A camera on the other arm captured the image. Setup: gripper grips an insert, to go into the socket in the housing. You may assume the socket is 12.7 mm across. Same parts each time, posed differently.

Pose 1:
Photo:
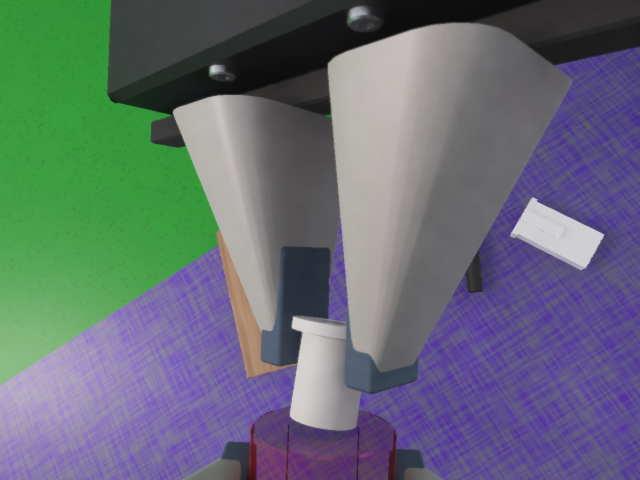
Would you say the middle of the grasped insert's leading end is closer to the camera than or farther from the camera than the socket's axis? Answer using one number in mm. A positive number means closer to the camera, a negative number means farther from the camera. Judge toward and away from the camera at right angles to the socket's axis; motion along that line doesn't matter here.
-0.2

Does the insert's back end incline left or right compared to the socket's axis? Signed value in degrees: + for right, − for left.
7

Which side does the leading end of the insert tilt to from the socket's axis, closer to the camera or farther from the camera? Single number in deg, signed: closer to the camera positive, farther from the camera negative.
5

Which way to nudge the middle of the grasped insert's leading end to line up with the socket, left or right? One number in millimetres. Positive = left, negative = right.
-0.2

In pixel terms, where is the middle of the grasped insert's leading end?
(323, 419)

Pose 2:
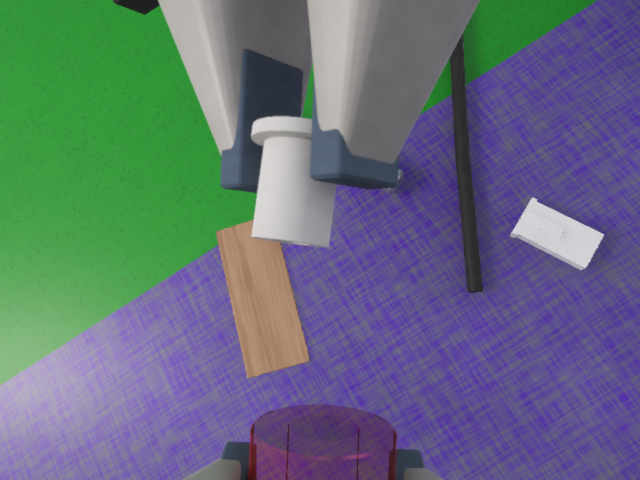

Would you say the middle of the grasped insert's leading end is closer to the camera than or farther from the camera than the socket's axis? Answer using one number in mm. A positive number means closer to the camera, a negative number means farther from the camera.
11.8

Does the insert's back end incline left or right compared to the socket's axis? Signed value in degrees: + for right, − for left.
5

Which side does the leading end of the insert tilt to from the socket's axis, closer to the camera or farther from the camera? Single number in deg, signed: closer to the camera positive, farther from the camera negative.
2

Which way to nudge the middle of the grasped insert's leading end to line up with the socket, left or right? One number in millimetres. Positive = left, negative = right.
-6.6

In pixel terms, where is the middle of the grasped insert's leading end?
(290, 242)

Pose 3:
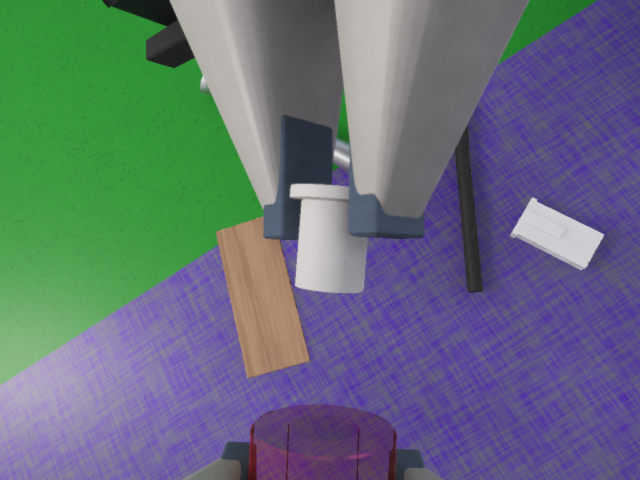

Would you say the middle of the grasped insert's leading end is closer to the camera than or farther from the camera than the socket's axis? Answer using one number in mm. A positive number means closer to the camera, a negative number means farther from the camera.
1.7

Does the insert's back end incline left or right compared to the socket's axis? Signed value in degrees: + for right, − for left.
3

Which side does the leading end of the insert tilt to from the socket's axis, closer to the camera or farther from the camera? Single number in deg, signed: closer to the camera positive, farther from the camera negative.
-2

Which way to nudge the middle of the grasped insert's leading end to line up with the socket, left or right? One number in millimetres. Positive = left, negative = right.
0.1

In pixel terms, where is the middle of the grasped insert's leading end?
(329, 287)

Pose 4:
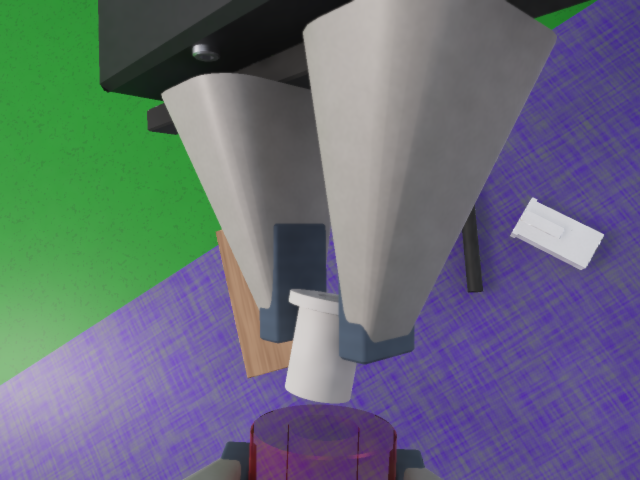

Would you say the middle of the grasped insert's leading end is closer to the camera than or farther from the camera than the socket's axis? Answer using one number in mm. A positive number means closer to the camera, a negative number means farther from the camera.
-1.3

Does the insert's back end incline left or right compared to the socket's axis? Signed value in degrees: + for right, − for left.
8

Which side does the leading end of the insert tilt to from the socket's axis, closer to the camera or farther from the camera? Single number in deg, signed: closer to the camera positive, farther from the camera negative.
1

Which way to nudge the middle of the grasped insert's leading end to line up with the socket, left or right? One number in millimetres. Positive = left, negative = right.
-1.3

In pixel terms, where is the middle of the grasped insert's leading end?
(317, 391)

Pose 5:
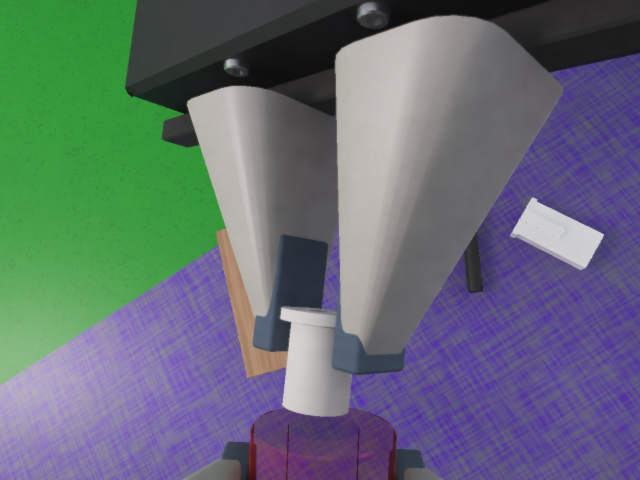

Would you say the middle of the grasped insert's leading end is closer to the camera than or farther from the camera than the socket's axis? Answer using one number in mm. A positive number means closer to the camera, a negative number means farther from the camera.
-1.7

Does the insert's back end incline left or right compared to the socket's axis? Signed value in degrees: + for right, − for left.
4

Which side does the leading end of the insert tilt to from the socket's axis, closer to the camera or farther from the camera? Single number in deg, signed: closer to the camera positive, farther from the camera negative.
4

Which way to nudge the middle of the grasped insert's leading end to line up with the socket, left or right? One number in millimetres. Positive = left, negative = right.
-1.6

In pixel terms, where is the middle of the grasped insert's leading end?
(315, 407)

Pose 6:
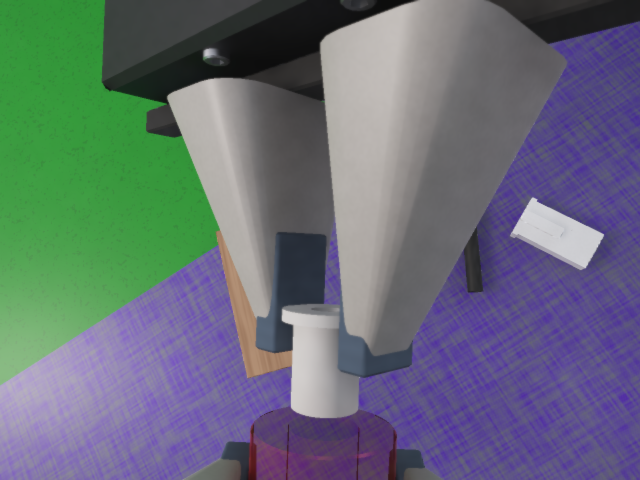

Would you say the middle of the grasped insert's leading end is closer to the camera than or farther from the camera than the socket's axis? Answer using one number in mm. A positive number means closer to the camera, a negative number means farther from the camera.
0.0

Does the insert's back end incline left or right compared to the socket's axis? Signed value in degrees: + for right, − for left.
0

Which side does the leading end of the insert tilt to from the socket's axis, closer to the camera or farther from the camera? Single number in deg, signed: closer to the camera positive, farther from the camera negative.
0

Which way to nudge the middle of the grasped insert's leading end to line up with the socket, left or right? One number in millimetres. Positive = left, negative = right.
0.0

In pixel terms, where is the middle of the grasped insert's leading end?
(324, 406)

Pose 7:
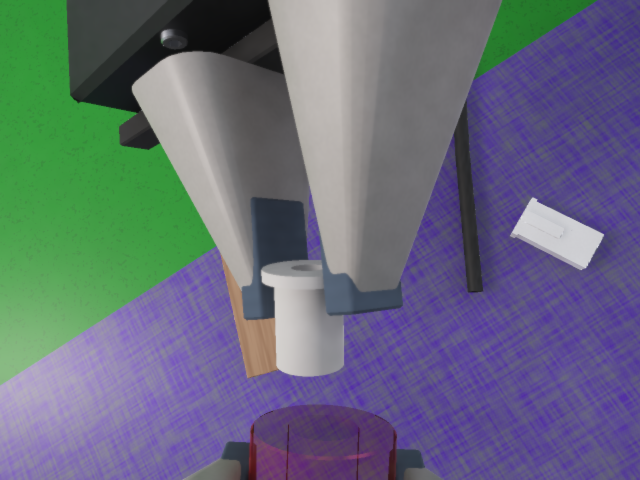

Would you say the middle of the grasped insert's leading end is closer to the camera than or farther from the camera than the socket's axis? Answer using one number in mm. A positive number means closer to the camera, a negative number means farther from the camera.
0.1

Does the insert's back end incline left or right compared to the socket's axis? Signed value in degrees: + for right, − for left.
-3

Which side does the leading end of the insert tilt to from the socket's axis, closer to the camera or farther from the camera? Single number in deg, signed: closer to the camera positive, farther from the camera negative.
-8

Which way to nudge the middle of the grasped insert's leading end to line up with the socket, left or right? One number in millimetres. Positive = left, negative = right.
-2.8

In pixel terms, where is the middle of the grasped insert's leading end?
(310, 363)

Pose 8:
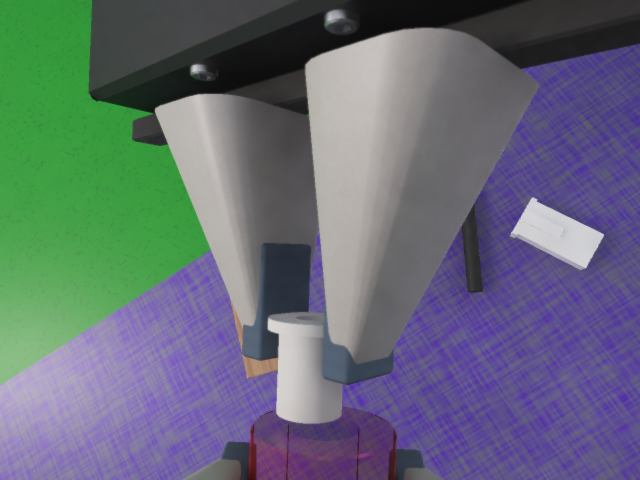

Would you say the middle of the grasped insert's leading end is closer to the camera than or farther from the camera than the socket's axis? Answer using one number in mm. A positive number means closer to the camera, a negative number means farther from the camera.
-3.0

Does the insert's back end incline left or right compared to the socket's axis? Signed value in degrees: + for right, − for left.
0

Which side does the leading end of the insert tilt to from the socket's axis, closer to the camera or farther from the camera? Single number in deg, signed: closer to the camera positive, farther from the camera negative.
0

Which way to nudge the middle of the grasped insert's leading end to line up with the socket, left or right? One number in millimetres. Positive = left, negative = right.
-2.7

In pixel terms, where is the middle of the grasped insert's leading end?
(309, 412)
